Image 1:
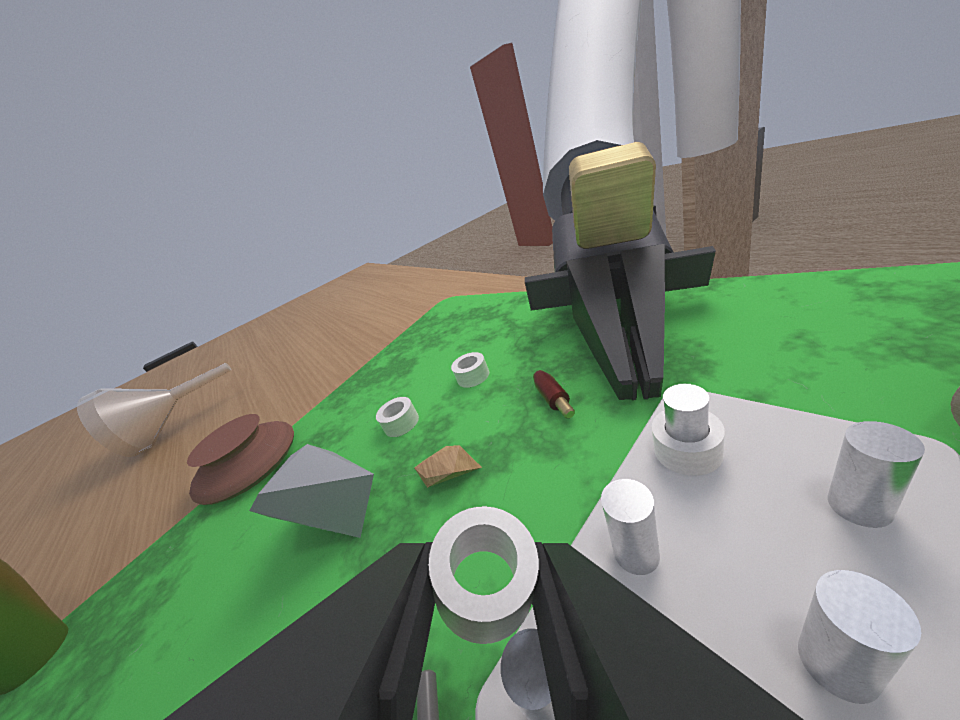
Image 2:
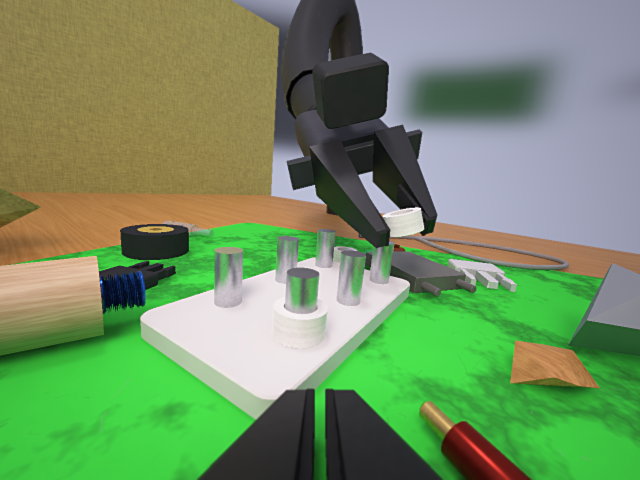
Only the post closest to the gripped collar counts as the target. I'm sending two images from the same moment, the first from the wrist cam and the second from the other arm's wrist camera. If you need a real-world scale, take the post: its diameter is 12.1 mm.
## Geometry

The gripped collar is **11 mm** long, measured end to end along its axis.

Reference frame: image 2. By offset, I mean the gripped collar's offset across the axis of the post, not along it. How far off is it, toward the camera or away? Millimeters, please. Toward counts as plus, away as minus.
+7.8 mm
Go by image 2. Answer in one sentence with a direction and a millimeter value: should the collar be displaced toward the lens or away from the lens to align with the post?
It should be displaced 7.8 mm away from the lens.
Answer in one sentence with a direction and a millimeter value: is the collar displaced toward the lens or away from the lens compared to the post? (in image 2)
It is displaced 7.8 mm toward the lens.
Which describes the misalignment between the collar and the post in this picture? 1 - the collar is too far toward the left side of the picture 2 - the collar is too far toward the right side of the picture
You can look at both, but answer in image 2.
2
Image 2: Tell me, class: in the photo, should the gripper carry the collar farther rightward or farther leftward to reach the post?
It should carry it farther leftward.
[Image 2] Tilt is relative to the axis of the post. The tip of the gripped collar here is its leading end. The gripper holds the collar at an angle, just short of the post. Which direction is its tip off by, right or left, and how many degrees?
Right, 18 degrees
